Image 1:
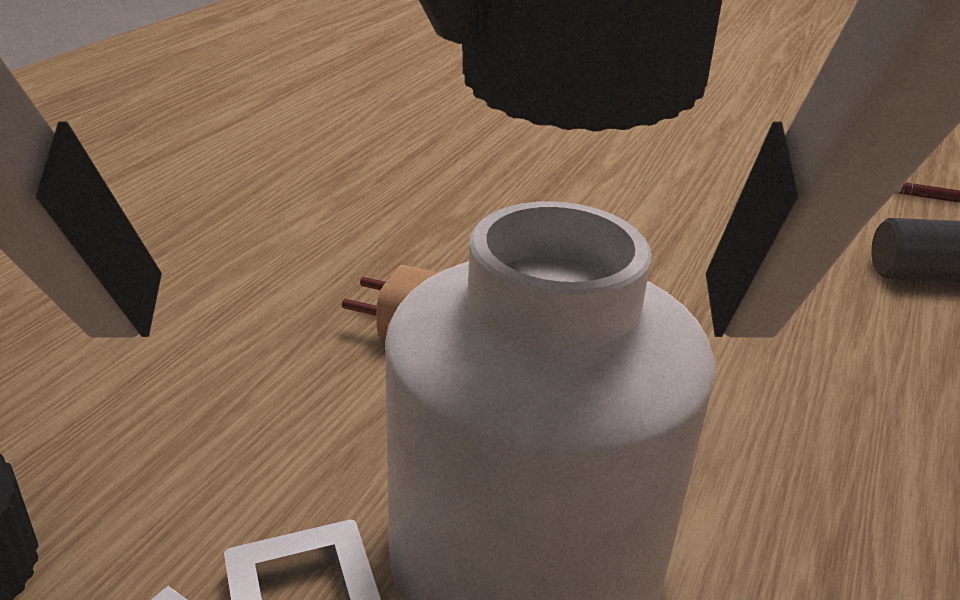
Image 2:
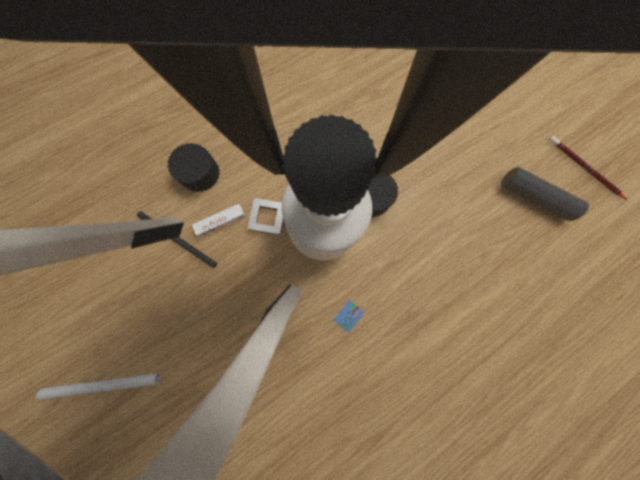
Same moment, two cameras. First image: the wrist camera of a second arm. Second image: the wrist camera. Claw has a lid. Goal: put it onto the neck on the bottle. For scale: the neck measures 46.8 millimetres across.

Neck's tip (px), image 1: (560, 241)
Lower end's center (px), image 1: (583, 72)
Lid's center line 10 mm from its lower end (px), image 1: (587, 28)
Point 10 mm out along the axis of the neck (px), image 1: (564, 207)
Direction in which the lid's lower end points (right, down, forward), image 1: [0.00, 0.77, 0.63]
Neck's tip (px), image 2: (329, 194)
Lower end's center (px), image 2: (329, 178)
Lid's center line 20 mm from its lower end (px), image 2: (329, 166)
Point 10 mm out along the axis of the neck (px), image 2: (330, 190)
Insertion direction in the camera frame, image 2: [-0.04, 0.18, 0.98]
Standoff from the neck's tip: 47 mm
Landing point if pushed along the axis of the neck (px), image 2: (325, 201)
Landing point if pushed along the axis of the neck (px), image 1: (562, 255)

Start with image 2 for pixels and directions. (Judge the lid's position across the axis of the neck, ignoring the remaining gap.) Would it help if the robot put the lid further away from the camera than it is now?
Yes

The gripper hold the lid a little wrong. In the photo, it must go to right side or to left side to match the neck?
Right side

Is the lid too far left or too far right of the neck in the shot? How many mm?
Left, 2 mm

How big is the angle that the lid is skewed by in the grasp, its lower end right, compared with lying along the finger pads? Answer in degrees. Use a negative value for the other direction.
1.8

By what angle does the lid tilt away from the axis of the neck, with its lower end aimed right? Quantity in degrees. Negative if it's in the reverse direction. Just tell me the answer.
4.2
